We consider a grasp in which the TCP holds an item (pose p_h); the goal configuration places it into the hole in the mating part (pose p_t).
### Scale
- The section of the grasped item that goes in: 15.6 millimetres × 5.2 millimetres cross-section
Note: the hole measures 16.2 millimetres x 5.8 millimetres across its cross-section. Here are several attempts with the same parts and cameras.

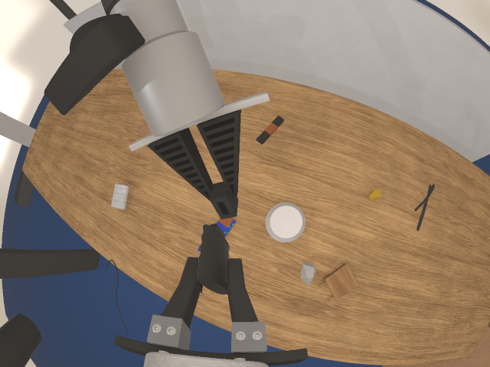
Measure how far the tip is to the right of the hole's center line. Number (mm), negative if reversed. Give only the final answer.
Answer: -2

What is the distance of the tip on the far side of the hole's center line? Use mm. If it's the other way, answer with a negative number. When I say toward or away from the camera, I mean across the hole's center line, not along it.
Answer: -3

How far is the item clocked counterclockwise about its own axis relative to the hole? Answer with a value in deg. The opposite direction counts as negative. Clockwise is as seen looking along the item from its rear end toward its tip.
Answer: 2

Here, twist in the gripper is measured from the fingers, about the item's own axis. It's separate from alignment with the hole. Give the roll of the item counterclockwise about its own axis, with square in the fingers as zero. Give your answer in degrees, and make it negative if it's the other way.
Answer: 22

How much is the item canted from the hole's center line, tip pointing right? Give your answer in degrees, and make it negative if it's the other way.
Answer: -4

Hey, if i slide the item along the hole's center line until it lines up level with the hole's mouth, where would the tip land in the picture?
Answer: [222, 206]

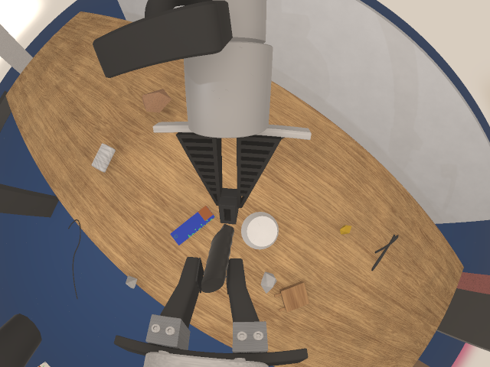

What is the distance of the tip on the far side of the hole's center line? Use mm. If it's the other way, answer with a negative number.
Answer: -14

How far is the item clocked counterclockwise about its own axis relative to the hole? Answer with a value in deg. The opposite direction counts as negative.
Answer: -25

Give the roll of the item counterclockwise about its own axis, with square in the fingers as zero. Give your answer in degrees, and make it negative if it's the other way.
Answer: -25

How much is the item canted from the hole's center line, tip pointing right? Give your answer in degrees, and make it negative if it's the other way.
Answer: 0

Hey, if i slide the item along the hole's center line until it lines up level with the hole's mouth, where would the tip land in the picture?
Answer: [229, 205]

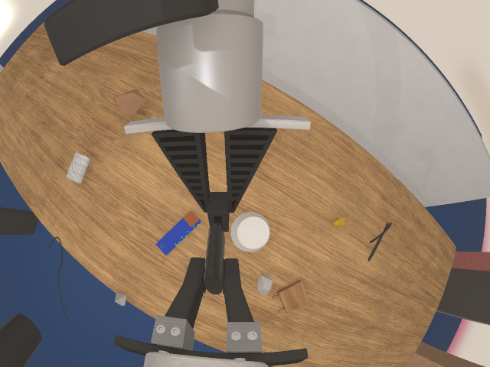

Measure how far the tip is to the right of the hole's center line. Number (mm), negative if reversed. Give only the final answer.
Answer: 0

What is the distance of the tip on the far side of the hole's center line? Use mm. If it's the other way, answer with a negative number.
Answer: 0

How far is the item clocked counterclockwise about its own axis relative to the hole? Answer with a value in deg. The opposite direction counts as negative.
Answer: 0

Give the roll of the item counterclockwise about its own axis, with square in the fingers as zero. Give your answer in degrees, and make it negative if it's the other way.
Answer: 0

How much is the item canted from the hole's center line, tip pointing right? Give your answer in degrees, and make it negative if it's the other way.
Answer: 0

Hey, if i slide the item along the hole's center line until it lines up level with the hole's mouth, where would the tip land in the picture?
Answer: [218, 222]
